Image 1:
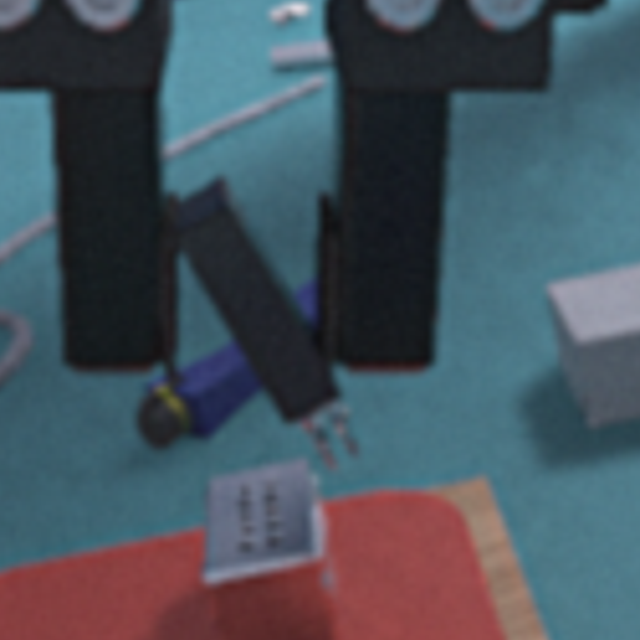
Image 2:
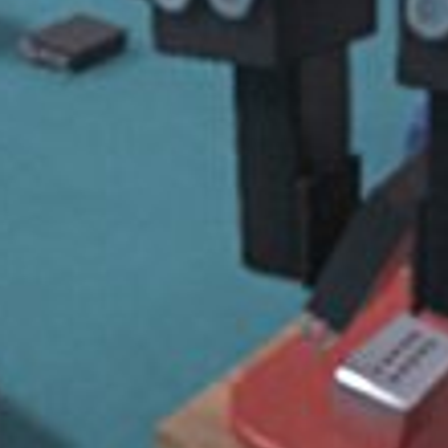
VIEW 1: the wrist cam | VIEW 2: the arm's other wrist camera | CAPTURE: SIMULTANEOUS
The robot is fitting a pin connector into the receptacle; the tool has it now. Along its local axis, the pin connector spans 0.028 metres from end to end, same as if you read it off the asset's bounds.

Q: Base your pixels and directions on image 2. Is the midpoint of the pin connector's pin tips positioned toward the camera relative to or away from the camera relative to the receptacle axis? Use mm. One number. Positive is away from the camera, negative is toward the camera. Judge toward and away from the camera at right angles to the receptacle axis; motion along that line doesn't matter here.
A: -2.3
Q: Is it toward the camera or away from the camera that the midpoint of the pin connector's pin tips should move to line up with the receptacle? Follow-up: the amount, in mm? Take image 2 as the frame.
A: 2.3 mm away
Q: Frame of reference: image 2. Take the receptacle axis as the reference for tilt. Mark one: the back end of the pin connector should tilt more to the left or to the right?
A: left
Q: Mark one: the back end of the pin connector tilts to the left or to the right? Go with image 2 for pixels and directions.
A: right
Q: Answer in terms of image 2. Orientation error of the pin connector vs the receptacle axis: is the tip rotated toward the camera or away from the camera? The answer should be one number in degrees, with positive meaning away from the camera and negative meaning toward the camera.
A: 8
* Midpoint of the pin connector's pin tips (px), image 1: (338, 439)
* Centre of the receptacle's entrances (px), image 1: (259, 513)
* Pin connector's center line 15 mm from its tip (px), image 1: (264, 314)
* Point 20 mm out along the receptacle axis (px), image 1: (209, 323)
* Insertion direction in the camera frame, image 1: [0.24, 0.92, 0.32]
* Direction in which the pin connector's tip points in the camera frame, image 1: [0.50, 0.83, 0.25]
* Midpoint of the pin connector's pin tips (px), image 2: (328, 330)
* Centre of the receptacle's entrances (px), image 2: (404, 355)
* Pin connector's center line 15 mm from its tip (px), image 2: (374, 252)
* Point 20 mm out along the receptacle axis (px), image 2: (437, 228)
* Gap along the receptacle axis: 2.8 mm
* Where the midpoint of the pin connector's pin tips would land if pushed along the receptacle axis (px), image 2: (324, 346)
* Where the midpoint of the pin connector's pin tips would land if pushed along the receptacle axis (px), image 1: (344, 463)
